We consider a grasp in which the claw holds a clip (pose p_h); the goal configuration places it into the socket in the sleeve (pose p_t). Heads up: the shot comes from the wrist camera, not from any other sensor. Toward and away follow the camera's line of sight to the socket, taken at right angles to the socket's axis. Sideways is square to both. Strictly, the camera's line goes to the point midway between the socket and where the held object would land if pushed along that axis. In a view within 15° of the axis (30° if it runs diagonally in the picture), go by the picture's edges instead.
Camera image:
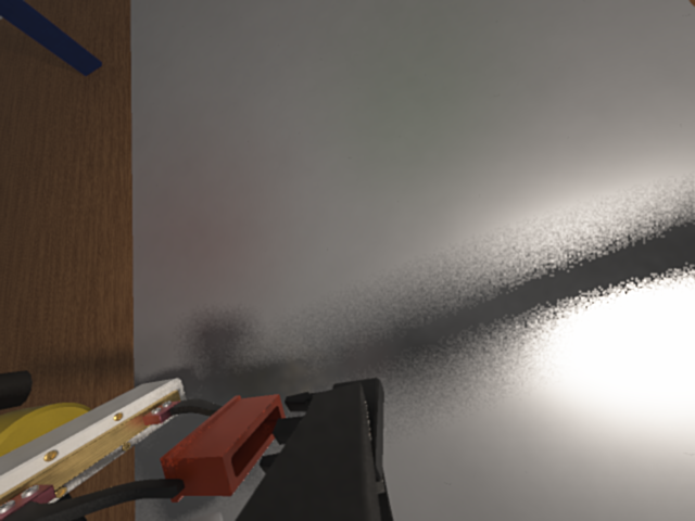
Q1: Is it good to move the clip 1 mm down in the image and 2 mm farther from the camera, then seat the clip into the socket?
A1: No. Roll the clip 21 deg clockwise, as seen from its rear end. Then make that move, and push it straight in.

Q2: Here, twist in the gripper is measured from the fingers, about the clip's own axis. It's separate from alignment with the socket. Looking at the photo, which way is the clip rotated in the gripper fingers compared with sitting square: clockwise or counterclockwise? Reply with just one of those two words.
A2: counterclockwise

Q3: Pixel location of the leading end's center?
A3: (277, 431)

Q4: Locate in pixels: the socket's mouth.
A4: (259, 436)

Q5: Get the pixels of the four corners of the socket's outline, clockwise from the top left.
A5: (277, 404), (282, 420), (235, 479), (230, 458)

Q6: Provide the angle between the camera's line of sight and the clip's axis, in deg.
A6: 57

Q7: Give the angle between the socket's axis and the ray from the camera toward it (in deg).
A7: 52

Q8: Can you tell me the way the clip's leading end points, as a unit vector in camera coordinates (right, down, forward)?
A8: [-0.93, 0.25, 0.26]

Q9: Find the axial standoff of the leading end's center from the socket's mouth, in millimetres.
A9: 11

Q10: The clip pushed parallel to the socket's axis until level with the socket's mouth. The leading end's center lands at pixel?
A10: (257, 433)

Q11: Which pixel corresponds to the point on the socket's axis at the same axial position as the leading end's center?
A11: (279, 435)

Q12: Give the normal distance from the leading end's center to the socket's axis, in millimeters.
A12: 2
